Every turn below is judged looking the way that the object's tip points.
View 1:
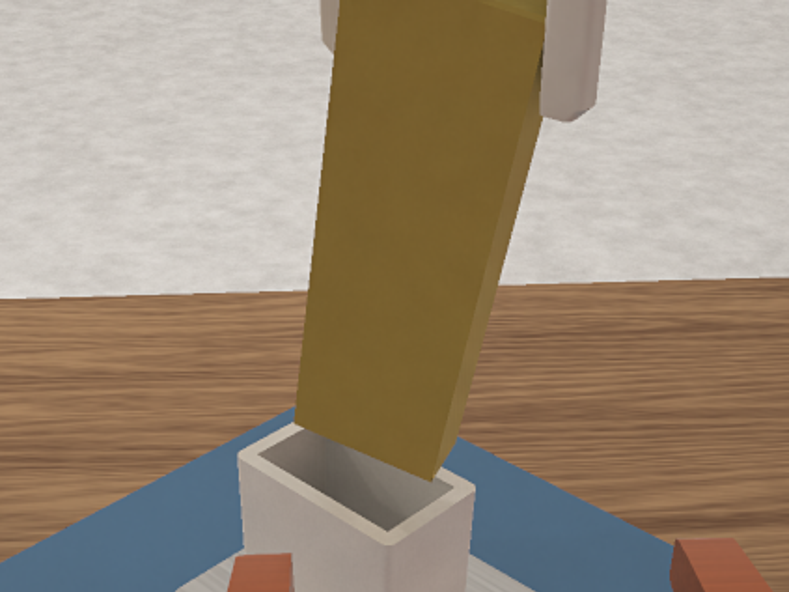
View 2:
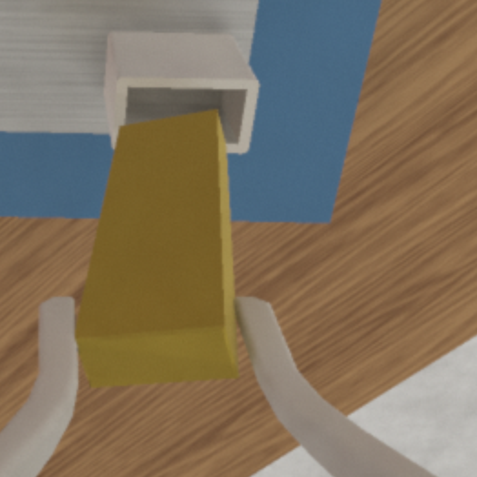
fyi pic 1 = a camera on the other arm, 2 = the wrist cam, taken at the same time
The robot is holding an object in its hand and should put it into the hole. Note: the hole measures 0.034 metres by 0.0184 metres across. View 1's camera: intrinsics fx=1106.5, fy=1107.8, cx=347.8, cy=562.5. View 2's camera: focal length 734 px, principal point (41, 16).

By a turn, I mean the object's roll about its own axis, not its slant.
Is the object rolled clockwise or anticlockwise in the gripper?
Anticlockwise
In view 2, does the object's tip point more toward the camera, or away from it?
Away
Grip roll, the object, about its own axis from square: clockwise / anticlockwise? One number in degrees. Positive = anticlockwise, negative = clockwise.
17
